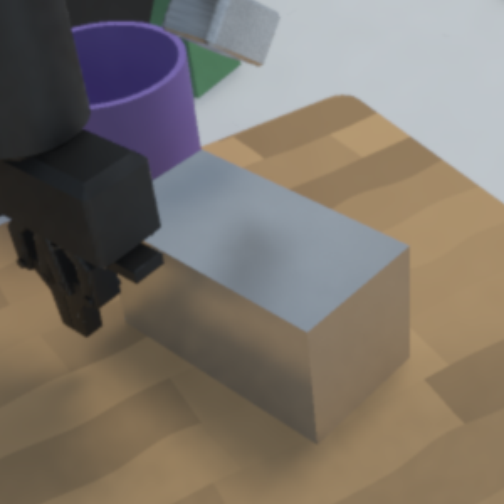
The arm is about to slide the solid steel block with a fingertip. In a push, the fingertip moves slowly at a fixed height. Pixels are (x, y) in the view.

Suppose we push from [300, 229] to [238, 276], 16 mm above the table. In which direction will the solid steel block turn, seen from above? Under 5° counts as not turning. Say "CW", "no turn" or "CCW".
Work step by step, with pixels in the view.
In the view, it goes mostly left.
The center of mass is at [255, 287]. Projected to the push's height, it's at [259, 313].
The push's line passes above the center of mass.
Pushing left, above the center of mass, turns it counterclockwise.
Answer: CCW
